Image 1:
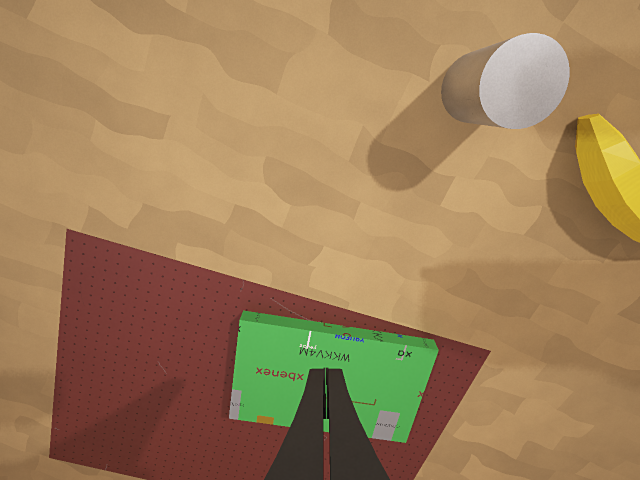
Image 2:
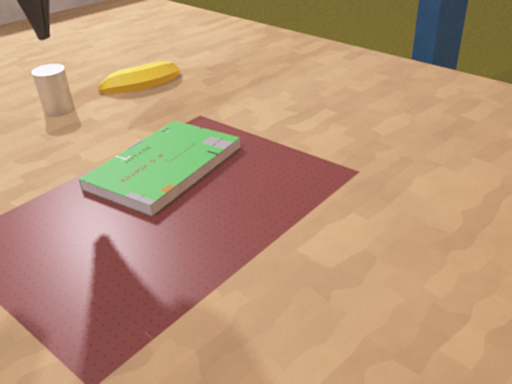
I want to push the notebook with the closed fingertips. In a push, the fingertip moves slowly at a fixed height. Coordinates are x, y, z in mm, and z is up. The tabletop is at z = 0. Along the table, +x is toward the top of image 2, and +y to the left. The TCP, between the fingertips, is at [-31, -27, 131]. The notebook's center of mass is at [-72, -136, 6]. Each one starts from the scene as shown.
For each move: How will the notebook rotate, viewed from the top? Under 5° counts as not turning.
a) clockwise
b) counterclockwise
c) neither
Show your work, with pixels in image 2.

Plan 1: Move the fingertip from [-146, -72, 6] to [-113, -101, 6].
Center of mass: [164, 162]
Path: [85, 205] to [122, 185]
The line of the push goes through the center of mass.
That leaves almost no lever to turn it.
Answer: c

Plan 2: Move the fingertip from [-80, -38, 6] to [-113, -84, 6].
Center of mass: [164, 162]
Path: [71, 169] to [106, 185]
Looking along the push, its line passes 64 mm right of the center of mass.
Pushing on the right turns it counterclockwise.
Answer: b
